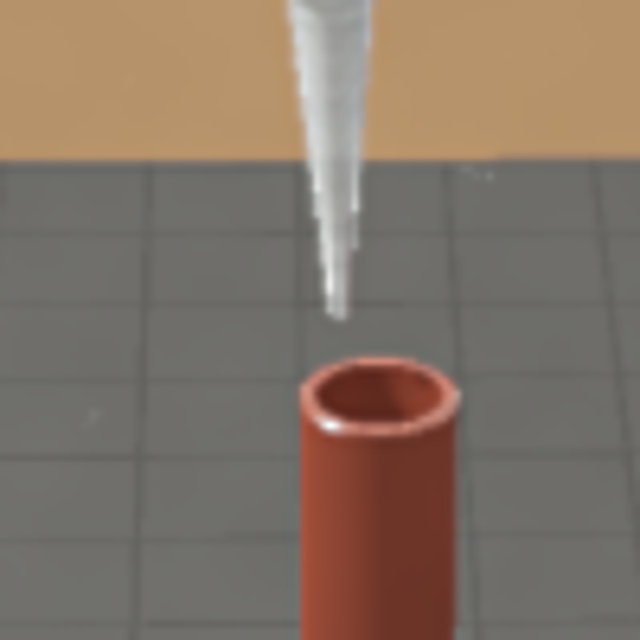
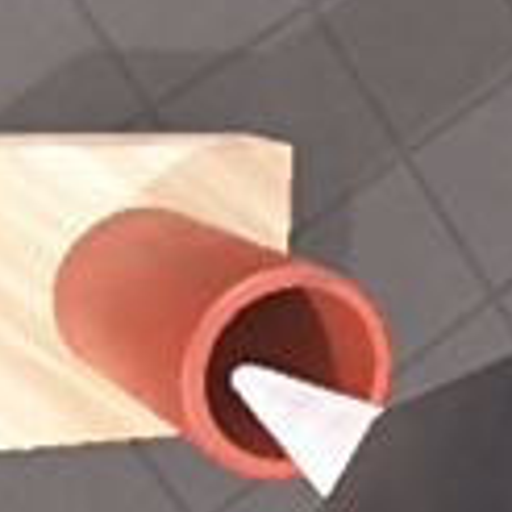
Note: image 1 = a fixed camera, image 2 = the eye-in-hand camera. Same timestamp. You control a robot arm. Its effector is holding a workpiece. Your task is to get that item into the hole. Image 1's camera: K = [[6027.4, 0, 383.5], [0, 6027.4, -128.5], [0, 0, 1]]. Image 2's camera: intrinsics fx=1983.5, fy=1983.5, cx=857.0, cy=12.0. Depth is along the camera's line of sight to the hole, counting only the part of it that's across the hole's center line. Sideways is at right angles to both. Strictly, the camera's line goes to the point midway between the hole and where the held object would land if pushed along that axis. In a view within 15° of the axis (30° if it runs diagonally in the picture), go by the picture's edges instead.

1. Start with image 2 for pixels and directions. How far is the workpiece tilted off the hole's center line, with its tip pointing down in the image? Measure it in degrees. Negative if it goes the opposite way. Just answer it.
-1

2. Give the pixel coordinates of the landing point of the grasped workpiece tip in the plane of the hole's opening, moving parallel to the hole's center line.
(217, 360)

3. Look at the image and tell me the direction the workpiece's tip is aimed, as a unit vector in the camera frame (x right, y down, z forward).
[-0.55, -0.05, 0.83]

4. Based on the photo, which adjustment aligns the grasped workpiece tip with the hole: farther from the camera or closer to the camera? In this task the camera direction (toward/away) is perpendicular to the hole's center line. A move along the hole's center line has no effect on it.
Farther

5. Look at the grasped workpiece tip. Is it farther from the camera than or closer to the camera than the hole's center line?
Closer

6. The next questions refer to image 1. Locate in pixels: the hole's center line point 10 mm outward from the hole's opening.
(379, 301)

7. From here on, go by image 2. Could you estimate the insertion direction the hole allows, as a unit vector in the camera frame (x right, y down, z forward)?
[-0.56, -0.03, 0.82]

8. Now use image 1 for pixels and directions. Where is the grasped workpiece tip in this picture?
(339, 313)

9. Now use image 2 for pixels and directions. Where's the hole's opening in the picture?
(292, 373)

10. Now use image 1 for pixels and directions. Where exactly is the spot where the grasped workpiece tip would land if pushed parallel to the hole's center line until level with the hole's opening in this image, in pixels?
(339, 374)

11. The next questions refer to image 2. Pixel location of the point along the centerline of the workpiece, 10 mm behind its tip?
(293, 410)

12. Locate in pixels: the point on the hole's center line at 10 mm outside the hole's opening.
(340, 399)

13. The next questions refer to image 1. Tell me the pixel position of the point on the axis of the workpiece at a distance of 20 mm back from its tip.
(335, 127)

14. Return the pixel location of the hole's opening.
(378, 394)

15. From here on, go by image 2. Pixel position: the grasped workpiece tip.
(246, 377)

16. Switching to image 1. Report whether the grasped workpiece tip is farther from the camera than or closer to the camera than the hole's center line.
Farther

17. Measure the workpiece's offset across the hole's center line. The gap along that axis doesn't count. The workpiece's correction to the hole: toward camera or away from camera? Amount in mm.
Toward camera, 4.0 mm.
